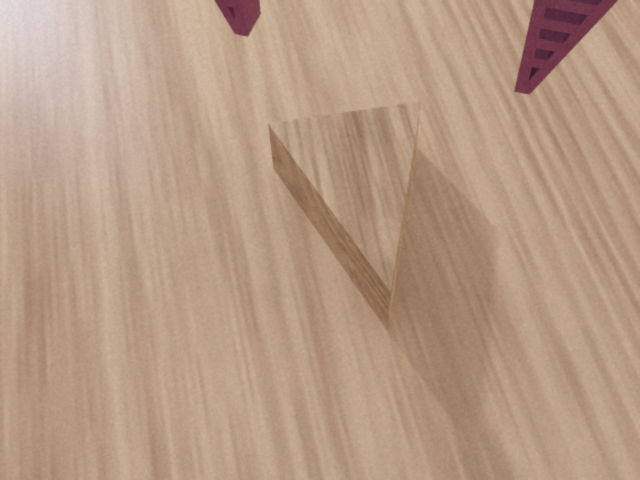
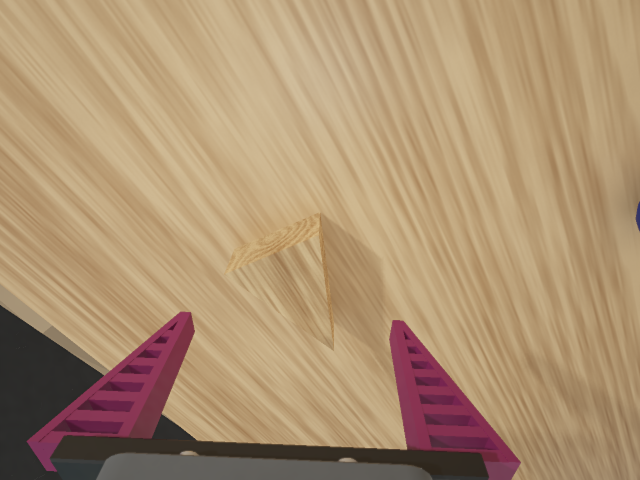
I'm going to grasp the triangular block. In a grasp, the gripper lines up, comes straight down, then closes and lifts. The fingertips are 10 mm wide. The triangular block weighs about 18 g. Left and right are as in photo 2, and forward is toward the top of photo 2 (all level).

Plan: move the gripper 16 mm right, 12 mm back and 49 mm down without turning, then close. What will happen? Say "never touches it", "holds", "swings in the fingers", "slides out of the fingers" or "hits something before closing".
hits something before closing

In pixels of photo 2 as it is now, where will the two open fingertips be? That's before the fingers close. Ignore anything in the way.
[262, 269] and [407, 275]

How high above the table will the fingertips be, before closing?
5 mm

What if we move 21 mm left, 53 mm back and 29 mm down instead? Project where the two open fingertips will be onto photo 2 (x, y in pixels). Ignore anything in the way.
[189, 358] and [329, 363]

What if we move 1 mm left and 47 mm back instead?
[211, 404] and [377, 411]

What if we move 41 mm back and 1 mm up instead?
[210, 397] and [381, 404]

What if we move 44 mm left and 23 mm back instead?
[92, 362] and [271, 369]

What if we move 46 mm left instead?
[64, 319] and [260, 327]
